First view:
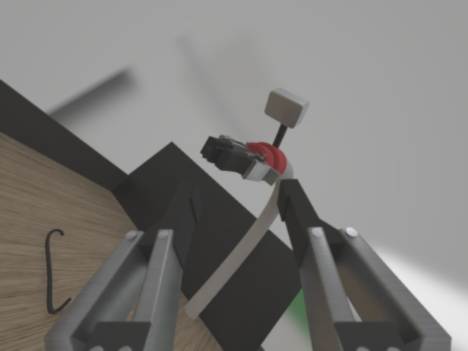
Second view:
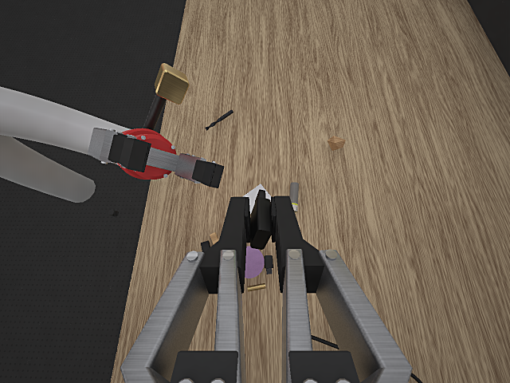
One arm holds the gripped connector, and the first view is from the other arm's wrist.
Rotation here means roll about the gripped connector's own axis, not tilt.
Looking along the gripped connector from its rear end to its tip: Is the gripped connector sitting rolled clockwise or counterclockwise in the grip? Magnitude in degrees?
17° clockwise

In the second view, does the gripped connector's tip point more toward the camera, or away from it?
Away
